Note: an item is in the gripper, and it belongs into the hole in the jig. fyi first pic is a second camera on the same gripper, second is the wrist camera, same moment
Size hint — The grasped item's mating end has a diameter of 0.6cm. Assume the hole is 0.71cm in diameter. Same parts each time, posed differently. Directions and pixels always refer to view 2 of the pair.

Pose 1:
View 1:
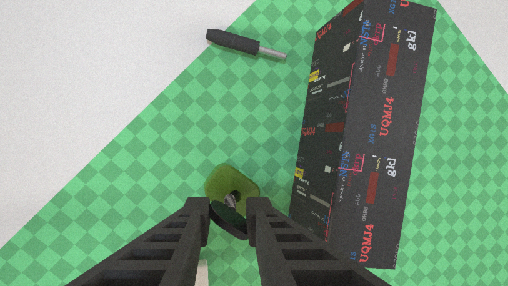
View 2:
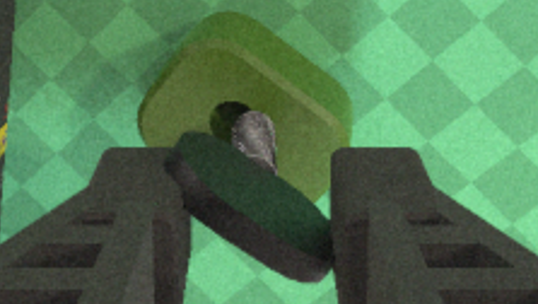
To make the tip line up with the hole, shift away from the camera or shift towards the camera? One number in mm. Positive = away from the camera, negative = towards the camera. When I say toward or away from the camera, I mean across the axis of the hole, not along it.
1

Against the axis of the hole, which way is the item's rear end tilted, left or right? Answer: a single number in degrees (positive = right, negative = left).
6

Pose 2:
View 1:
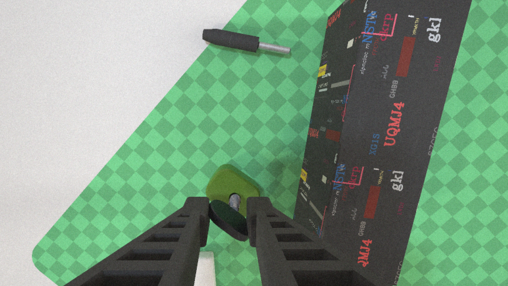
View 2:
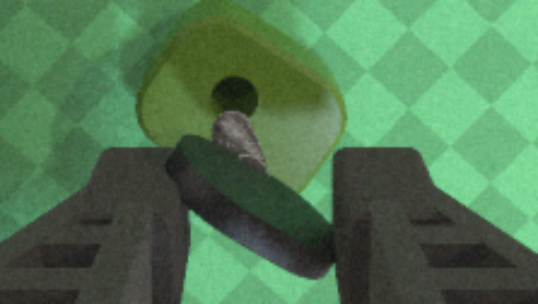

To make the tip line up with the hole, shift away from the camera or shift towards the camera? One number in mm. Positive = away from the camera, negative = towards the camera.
-2

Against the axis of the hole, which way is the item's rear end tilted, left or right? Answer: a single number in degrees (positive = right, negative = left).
6

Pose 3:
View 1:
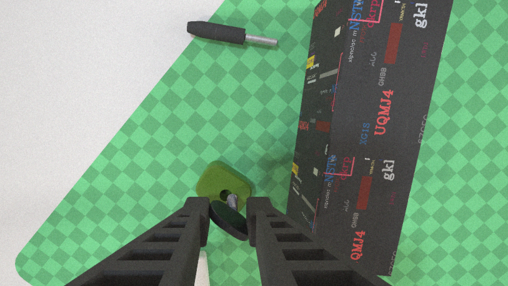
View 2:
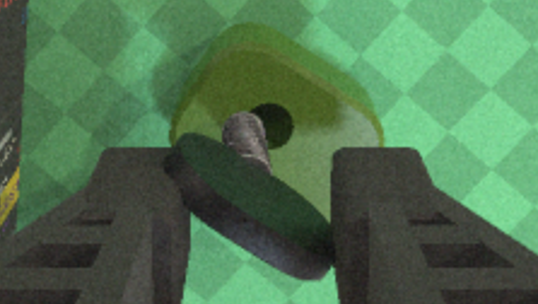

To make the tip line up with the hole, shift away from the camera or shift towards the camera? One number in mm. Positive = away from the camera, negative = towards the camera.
1

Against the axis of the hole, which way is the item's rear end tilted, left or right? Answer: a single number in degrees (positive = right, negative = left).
4

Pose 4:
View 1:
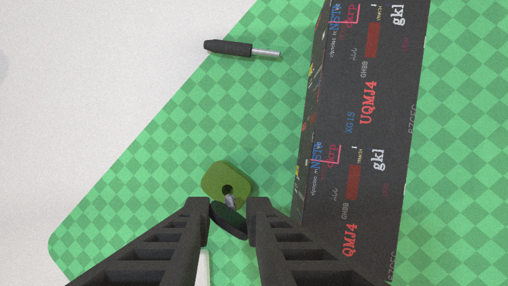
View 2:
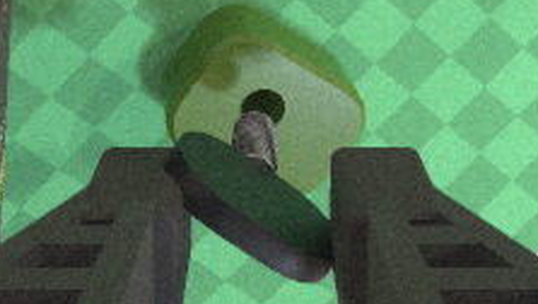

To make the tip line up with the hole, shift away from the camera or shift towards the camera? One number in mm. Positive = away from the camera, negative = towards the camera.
3

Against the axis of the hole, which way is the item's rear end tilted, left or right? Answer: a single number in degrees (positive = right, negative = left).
-7
